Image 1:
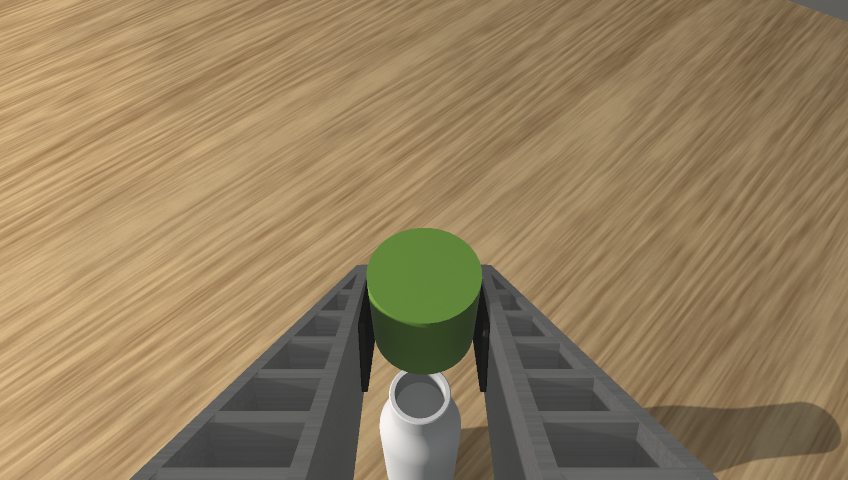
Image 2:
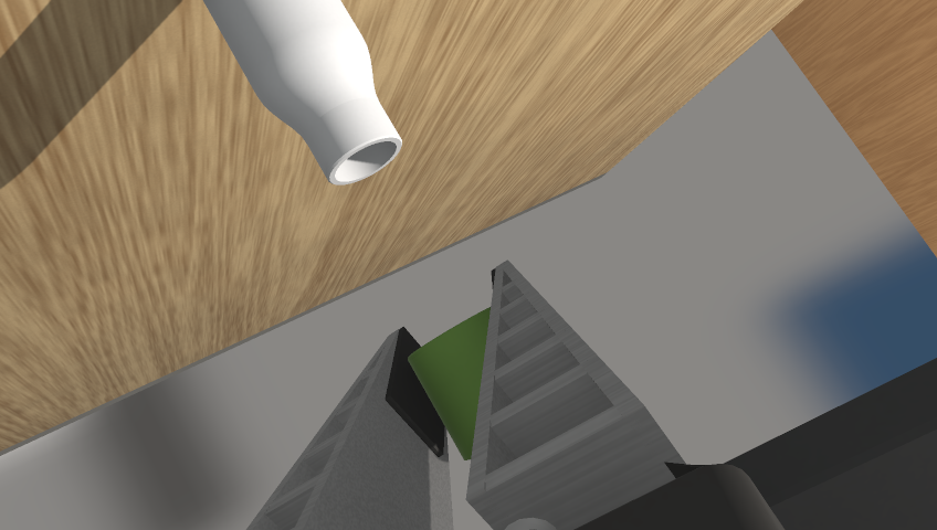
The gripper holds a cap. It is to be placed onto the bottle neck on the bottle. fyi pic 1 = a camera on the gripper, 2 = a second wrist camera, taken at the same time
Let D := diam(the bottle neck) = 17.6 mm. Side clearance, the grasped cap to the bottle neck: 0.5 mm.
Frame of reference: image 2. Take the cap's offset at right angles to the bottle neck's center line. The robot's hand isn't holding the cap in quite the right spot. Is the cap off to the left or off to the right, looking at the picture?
It's off to the left.
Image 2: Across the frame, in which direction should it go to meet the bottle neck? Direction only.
right
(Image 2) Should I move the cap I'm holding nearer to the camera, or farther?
I should move it farther.
